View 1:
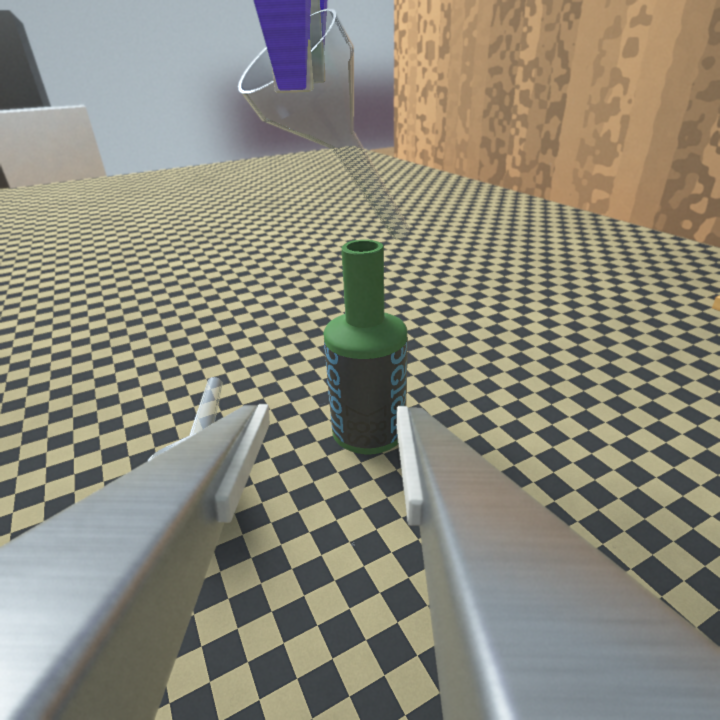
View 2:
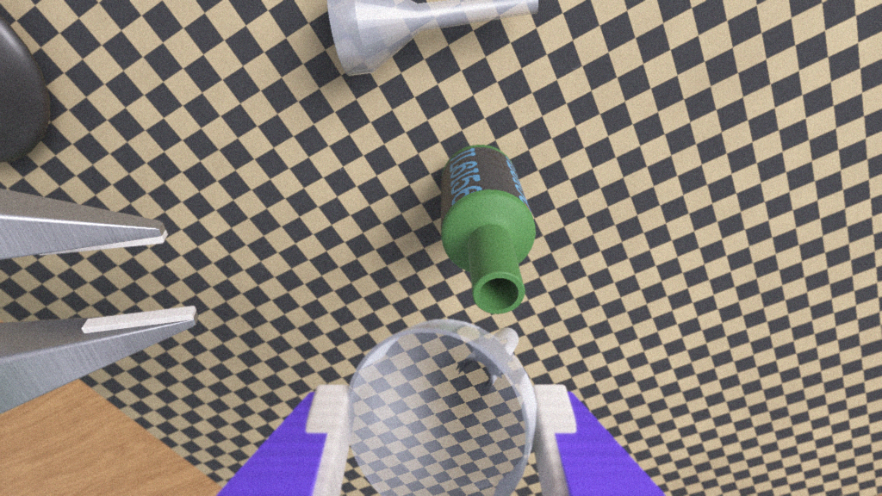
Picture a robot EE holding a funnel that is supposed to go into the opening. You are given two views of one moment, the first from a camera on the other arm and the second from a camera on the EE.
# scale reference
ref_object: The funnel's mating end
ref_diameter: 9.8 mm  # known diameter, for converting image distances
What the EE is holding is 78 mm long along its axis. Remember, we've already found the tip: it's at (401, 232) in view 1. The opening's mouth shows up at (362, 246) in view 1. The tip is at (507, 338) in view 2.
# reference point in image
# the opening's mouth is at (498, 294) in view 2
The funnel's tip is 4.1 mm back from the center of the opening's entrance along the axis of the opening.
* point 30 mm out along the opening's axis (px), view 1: (359, 169)
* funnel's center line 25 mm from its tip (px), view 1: (371, 185)
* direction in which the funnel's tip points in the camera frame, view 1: [0.50, 0.52, 0.69]
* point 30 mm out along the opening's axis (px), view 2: (510, 358)
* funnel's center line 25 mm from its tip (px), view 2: (491, 356)
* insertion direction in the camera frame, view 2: [0.00, -0.51, 0.86]
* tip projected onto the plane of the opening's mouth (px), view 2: (505, 331)
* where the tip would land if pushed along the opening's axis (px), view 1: (401, 242)
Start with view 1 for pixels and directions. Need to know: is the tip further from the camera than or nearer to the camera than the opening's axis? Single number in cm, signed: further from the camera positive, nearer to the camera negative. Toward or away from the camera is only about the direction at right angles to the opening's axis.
0.37
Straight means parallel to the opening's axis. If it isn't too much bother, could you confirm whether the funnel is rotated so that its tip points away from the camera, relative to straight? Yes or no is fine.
Yes
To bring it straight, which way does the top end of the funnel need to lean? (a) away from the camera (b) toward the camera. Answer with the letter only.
a
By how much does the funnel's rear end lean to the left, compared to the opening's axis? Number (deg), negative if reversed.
28
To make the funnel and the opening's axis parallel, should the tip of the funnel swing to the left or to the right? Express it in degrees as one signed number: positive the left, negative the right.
28
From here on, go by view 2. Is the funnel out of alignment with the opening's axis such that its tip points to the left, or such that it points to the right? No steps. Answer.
right
